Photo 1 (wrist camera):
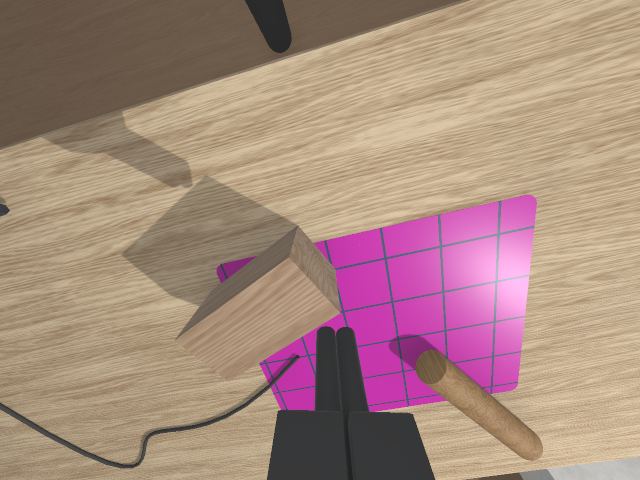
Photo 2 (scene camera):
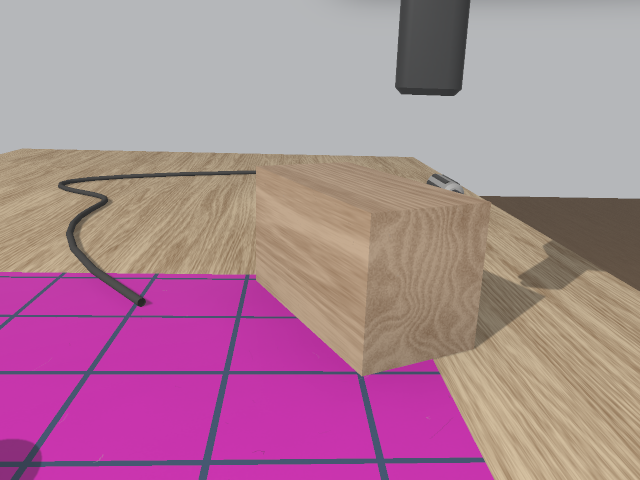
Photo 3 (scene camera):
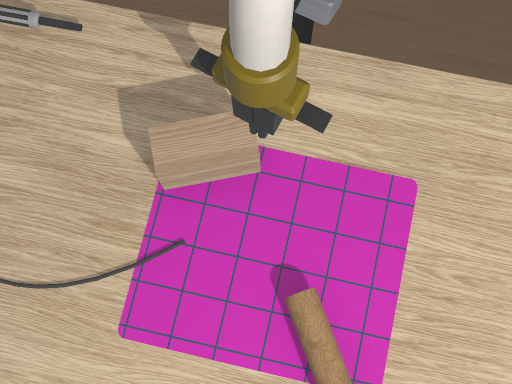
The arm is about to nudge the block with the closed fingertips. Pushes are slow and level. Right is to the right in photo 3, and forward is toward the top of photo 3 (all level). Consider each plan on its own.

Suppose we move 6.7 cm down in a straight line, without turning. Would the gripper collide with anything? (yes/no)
yes

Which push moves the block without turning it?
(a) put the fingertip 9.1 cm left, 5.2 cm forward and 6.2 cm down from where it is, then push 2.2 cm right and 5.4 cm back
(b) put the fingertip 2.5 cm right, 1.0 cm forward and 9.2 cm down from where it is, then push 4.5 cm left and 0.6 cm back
(b)

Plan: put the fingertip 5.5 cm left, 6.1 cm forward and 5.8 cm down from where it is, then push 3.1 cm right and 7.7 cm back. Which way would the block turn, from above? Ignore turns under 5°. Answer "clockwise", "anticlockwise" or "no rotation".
clockwise

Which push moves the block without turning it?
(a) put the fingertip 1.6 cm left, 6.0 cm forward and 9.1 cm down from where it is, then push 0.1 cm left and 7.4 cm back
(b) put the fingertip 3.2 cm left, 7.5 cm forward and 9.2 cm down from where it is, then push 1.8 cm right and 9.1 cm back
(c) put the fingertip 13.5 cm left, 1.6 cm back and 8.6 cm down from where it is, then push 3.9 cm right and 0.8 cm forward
(c)

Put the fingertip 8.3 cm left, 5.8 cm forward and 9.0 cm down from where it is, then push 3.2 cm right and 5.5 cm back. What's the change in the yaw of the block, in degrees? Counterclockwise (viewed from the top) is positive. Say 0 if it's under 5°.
-34

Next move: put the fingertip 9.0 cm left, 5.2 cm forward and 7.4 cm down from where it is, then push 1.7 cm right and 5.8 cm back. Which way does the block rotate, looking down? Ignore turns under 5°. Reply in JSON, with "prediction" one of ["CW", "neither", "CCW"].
{"prediction": "CCW"}
